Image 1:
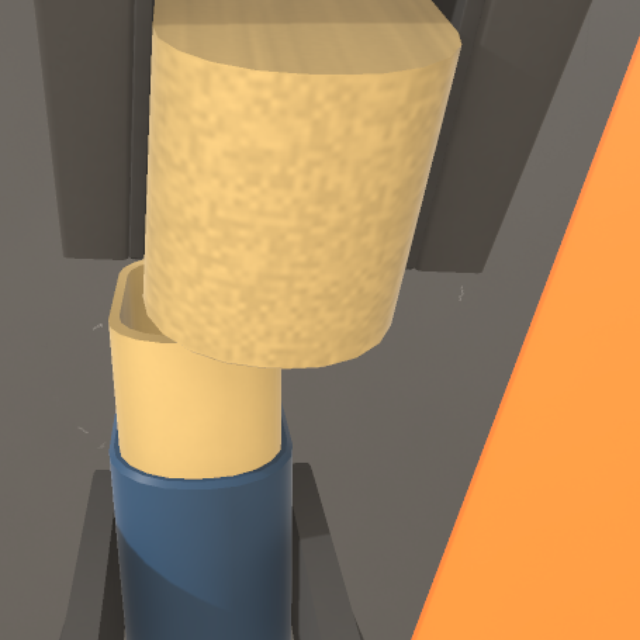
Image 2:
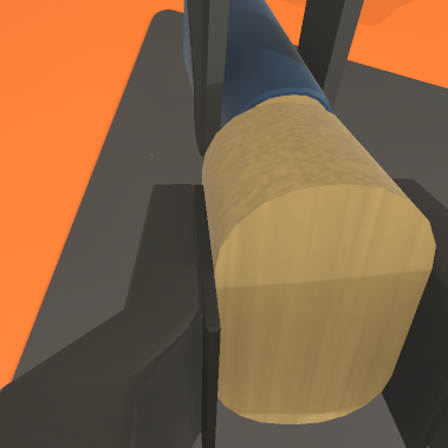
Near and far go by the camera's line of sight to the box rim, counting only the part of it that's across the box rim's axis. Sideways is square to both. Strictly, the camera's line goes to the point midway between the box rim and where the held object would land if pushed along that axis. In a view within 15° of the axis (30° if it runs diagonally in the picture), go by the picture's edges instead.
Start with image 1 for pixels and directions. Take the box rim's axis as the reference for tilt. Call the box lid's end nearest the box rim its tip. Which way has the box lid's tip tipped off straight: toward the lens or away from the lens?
Away from the lens, by 14°.

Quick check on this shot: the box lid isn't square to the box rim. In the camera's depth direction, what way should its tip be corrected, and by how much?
Toward the camera, 14°

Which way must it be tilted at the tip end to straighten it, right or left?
right

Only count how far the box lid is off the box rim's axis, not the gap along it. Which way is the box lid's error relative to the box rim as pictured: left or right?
Right

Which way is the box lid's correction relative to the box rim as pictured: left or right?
Left

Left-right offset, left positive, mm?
-7.2 mm

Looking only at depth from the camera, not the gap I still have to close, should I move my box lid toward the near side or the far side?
Toward the far side.

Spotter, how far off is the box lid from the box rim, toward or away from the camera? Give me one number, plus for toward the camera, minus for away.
+6.6 mm

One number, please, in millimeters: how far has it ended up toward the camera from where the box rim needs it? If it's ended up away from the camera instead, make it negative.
+6.6 mm
